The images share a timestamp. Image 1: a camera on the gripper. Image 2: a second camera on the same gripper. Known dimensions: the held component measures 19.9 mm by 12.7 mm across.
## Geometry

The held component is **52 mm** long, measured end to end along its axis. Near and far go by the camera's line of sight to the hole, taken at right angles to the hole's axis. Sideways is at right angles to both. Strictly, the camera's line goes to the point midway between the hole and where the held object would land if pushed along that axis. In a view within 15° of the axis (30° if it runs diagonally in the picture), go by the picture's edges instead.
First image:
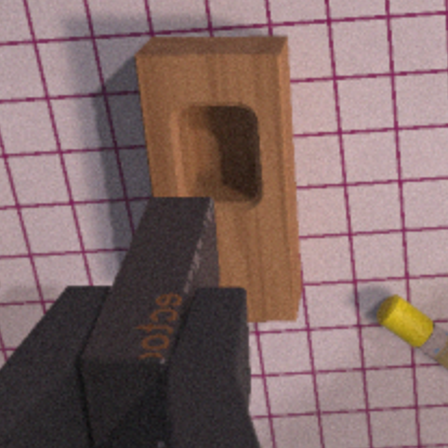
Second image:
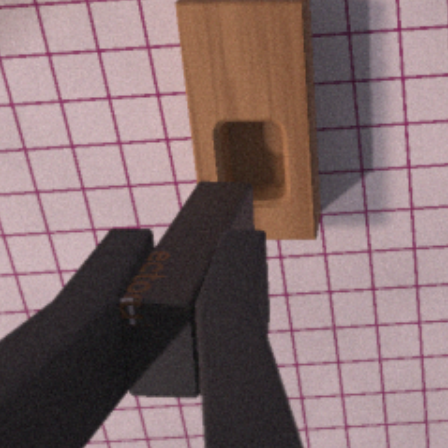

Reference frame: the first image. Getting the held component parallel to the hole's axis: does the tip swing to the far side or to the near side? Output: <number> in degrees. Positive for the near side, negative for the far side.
-2
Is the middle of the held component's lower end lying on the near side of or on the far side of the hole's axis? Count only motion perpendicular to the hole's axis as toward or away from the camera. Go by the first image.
far side
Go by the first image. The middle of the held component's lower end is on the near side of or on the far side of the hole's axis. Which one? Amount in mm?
far side, 2.6 mm
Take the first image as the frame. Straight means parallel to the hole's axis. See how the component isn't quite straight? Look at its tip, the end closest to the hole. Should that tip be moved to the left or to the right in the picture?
Right
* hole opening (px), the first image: (217, 157)
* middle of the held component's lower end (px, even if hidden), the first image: (185, 240)
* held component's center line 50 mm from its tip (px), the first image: (132, 406)
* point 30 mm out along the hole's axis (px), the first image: (192, 211)
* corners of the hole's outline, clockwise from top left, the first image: (175, 108), (250, 108), (257, 204), (186, 205)
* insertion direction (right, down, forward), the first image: [-0.01, -0.41, 0.91]
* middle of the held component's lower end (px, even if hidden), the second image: (227, 220)
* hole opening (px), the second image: (252, 163)
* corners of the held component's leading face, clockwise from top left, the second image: (199, 182), (250, 183), (254, 257), (205, 255)
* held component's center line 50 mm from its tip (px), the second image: (162, 345)
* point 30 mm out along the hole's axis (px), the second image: (233, 215)
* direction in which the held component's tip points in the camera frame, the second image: [0.03, -0.35, 0.93]
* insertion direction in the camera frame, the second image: [-0.01, -0.41, 0.91]
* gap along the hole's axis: 37.7 mm
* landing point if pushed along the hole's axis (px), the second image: (252, 154)
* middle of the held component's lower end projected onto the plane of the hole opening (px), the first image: (217, 169)
